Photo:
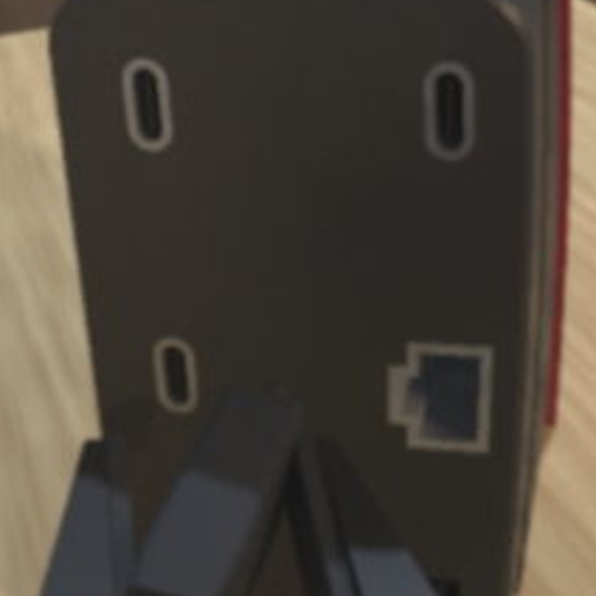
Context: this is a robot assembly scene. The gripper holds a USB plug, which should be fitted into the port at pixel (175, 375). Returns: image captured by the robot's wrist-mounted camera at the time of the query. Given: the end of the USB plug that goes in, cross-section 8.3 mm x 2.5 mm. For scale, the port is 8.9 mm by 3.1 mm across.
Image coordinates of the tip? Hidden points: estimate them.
(274, 408)

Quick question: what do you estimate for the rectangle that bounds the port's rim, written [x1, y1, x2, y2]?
[161, 345, 189, 405]

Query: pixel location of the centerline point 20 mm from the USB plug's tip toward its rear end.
(224, 518)

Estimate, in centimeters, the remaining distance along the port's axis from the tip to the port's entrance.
1.06 cm

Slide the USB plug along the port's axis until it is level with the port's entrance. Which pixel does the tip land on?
(297, 357)

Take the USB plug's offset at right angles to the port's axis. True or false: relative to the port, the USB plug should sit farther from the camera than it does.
True

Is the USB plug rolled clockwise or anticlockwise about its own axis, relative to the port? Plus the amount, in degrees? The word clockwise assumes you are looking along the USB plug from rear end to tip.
8° clockwise

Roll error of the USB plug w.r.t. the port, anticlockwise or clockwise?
clockwise

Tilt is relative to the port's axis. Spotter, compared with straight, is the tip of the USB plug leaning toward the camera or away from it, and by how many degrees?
Away from the camera, 2°

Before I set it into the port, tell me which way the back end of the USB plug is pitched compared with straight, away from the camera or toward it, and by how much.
Toward the camera by 2°

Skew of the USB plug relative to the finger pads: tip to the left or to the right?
right
